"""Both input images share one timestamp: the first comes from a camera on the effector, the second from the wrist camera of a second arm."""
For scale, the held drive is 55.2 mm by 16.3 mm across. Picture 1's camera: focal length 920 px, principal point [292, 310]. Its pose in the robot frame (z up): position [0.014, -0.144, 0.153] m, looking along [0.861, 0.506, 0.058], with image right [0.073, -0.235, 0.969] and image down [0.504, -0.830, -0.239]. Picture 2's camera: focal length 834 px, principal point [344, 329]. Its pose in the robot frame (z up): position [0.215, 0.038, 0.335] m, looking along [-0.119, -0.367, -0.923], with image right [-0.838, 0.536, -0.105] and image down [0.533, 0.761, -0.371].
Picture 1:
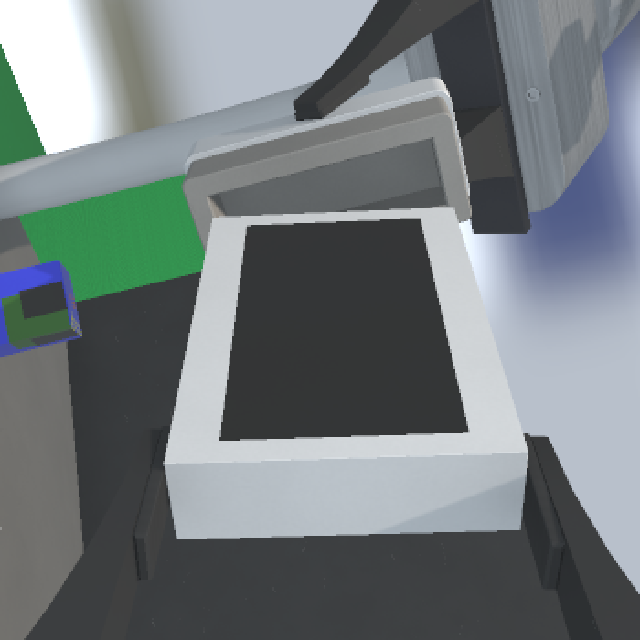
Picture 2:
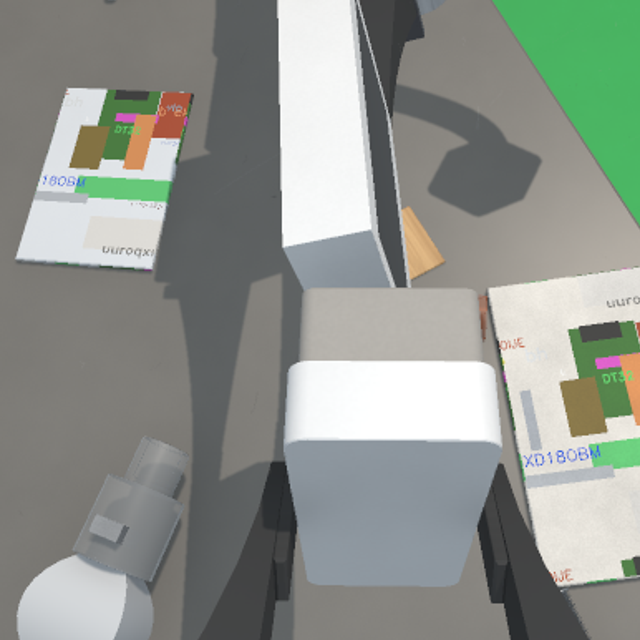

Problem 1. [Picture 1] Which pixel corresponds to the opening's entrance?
[327, 201]
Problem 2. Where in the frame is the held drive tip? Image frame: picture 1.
[333, 243]
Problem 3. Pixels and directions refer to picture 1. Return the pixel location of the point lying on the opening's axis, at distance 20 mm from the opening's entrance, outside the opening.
[327, 233]
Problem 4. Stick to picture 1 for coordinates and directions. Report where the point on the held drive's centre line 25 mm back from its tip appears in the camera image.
[336, 299]
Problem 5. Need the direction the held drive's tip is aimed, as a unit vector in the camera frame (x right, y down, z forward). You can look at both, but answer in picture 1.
[0.01, -0.53, 0.85]
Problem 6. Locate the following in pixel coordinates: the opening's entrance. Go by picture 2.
[385, 389]
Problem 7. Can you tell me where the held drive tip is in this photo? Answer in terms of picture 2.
[361, 321]
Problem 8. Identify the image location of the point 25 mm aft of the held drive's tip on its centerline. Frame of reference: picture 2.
[353, 227]
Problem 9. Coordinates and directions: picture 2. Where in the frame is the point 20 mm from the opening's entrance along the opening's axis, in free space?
[384, 304]
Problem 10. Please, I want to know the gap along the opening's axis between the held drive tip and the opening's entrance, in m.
0.0155
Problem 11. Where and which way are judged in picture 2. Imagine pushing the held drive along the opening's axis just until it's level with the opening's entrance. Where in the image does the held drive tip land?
[360, 388]
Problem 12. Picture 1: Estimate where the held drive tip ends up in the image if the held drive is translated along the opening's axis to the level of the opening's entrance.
[333, 218]
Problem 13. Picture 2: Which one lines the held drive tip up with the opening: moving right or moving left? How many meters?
0.0047 m right
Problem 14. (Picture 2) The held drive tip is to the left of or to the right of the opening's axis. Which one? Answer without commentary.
Left
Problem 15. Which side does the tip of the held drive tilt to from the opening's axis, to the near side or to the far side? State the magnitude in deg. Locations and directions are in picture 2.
0°
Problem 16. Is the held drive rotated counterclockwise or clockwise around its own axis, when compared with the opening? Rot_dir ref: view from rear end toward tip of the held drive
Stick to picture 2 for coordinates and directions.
Clockwise
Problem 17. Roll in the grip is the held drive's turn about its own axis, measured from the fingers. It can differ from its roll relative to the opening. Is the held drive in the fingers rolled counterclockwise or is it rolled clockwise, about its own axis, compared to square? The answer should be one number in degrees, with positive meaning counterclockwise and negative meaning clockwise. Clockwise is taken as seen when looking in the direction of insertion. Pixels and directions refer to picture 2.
3
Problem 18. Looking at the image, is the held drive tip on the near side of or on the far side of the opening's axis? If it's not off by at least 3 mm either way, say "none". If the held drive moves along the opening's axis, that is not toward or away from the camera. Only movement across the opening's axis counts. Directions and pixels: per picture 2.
none
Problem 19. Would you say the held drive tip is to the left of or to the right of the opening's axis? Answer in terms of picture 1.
Right
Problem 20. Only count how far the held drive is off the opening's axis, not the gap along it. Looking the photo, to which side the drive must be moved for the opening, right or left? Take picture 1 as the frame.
Left
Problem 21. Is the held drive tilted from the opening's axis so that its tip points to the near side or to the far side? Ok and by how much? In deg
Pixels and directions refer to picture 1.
4° to the near side
